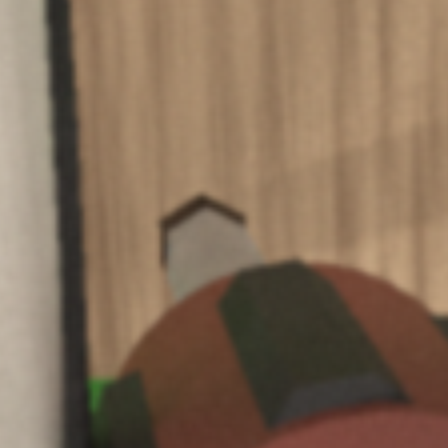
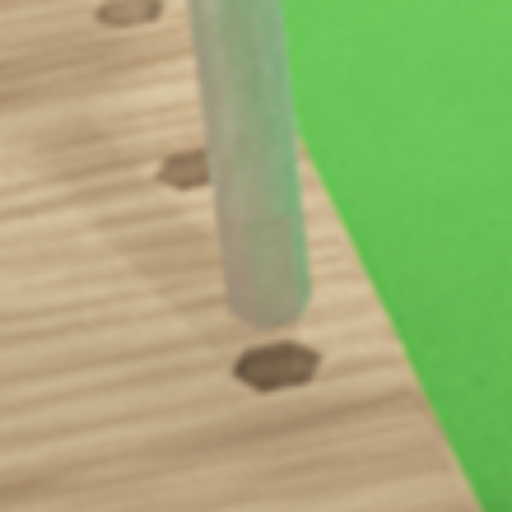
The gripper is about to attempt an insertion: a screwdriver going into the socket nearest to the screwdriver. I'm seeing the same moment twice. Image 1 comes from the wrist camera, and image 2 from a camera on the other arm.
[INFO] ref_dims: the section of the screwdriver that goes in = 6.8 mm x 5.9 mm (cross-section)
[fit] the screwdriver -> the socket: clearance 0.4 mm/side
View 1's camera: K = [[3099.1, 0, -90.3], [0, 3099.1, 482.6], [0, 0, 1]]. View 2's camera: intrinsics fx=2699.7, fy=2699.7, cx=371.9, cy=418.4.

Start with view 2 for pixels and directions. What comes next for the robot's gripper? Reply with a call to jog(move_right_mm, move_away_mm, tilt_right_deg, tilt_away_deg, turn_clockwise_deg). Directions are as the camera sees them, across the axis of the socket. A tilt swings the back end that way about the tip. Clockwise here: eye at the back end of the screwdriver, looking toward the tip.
jog(-0.1, 0.0, 0, 0, 0)
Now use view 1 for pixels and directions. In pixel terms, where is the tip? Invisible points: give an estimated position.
(207, 252)
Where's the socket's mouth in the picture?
(203, 242)
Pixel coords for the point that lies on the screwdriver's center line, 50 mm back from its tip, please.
(257, 367)
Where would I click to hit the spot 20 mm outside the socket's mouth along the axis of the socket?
(219, 279)
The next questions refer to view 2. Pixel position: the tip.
(271, 308)
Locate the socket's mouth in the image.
(277, 365)
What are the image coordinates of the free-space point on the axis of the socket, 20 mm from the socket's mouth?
(249, 145)
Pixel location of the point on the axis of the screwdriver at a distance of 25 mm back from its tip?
(236, 20)
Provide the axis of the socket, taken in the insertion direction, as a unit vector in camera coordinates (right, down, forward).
[0.08, 0.81, 0.59]
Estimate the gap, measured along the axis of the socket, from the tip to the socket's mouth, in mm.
5 mm
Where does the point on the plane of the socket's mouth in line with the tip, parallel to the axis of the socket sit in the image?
(278, 365)
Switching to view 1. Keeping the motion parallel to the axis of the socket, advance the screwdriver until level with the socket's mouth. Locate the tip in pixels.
(203, 243)
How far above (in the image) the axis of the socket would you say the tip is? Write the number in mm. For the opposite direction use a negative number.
0
